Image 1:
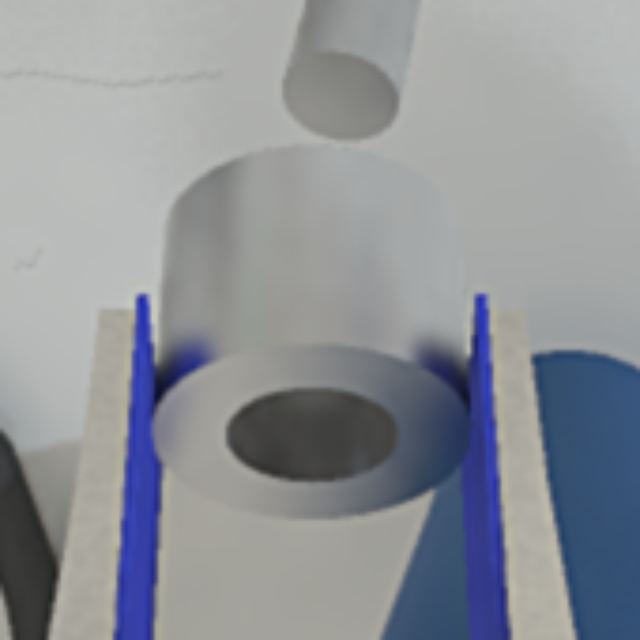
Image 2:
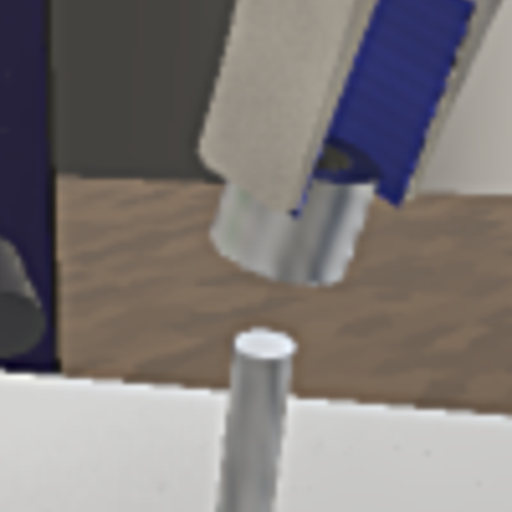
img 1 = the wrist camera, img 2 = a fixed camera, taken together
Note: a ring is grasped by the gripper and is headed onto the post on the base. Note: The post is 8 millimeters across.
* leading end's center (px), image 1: [312, 237]
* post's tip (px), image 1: [340, 97]
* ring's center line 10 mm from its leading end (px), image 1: [312, 370]
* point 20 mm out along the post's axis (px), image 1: [286, 314]
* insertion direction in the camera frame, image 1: [0.17, -0.64, 0.75]
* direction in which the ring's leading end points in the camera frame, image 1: [0.00, -0.73, 0.68]
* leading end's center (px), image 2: [277, 253]
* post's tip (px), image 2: [264, 344]
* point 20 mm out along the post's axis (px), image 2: [280, 207]
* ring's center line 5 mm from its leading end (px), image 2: [288, 219]
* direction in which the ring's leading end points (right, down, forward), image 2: [-0.22, 0.82, 0.52]
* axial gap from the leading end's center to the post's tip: 13.4 mm
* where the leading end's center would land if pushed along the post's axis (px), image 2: [266, 343]
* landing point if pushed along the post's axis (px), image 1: [345, 97]
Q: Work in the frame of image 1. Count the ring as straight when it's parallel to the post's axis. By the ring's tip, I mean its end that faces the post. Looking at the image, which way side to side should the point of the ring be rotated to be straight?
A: Right
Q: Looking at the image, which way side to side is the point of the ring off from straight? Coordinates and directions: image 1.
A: Left
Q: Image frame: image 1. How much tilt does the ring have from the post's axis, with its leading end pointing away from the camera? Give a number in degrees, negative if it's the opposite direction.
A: -5
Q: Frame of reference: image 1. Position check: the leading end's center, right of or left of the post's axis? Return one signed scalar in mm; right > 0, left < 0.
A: 0.4
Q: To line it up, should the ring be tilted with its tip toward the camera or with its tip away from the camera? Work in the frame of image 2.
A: Tilt it 2° with its tip away from the camera.
